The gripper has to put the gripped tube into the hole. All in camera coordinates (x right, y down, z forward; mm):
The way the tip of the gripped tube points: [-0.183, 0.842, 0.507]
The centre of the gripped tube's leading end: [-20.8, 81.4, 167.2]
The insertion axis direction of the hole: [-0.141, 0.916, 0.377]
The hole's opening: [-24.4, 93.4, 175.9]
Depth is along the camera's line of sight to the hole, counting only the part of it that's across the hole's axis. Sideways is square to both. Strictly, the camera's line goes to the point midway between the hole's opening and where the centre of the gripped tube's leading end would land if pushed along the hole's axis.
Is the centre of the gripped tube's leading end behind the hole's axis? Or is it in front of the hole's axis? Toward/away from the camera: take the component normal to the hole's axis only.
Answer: In front
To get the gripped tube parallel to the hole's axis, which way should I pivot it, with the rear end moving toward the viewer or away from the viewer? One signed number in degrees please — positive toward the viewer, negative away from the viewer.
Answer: -9
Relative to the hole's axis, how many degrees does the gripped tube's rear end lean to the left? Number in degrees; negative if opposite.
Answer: -2
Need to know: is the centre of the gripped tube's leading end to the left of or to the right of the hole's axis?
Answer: Right
